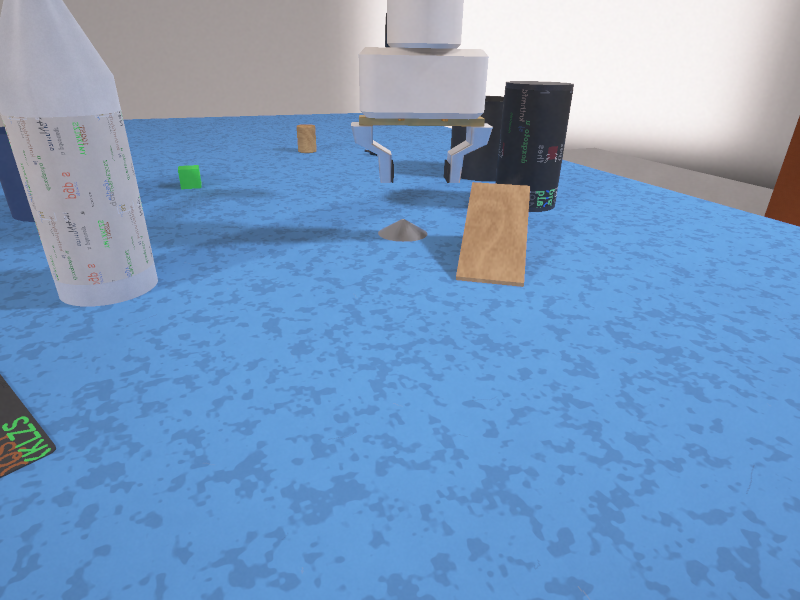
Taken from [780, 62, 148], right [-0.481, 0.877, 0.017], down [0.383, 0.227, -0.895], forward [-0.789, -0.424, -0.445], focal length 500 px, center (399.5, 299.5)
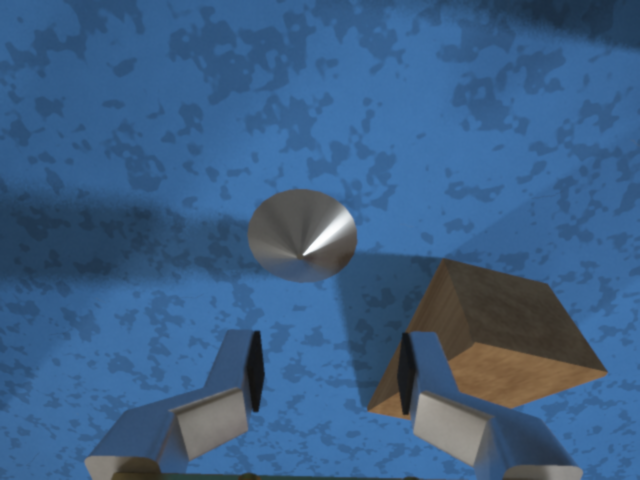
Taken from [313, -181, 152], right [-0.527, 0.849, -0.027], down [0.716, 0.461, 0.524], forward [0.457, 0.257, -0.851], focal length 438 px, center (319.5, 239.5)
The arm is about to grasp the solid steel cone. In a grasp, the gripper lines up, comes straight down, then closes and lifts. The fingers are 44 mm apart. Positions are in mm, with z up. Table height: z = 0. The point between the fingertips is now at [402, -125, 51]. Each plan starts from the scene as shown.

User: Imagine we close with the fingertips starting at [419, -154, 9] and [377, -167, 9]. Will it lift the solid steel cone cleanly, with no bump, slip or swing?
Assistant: No

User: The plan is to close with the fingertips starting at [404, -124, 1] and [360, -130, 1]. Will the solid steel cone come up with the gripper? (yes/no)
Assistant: no

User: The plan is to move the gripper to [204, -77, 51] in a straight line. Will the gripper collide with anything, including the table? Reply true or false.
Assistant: true

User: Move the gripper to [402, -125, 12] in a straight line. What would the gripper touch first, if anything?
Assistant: The wedge
